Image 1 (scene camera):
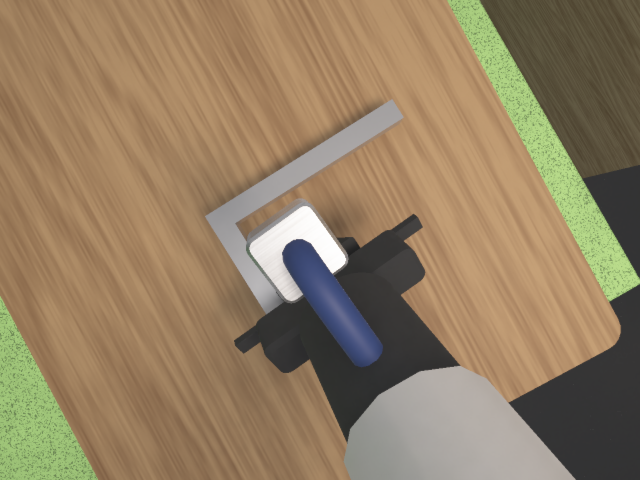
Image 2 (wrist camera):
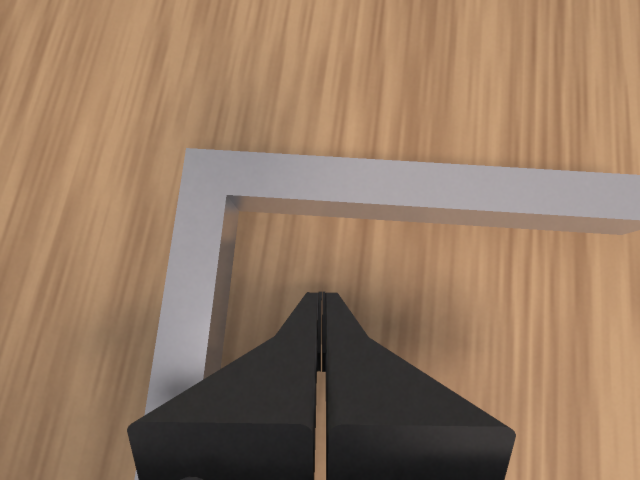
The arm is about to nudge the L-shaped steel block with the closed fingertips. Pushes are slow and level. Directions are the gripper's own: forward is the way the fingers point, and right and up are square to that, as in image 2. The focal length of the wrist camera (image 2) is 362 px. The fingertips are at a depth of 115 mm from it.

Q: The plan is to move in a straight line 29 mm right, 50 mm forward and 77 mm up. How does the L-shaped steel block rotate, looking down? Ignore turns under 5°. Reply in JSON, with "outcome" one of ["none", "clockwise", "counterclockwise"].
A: {"outcome": "none"}

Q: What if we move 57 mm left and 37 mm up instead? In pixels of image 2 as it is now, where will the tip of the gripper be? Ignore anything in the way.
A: (121, 181)

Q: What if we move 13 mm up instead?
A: (322, 260)
